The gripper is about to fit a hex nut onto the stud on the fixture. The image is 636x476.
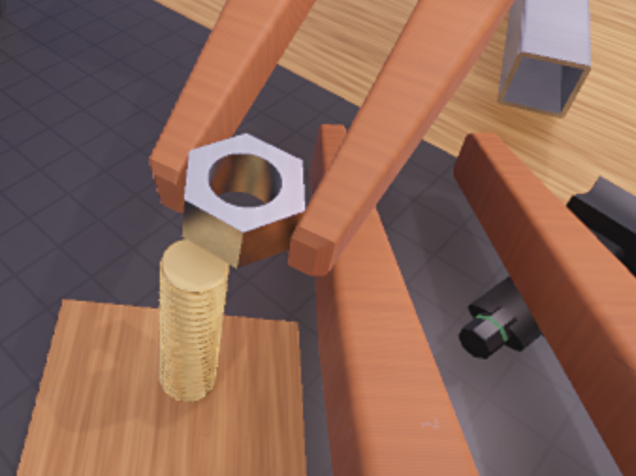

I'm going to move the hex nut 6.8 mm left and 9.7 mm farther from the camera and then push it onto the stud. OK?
No. That move goes the wrong way. Swing the hex nut's rear end 3° farther from the camera, pivoting on its leading end. Move the hex nut 6.8 mm left and 9.7 mm closer to the camera. Then guide it straight on.
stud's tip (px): (194, 263)
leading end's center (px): (238, 217)
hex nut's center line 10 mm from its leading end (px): (244, 180)
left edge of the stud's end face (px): (160, 259)
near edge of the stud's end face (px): (190, 290)
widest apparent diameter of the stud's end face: 67 px
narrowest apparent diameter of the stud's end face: 53 px
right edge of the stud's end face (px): (228, 267)
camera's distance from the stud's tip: 11.1 cm
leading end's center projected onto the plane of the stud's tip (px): (237, 225)
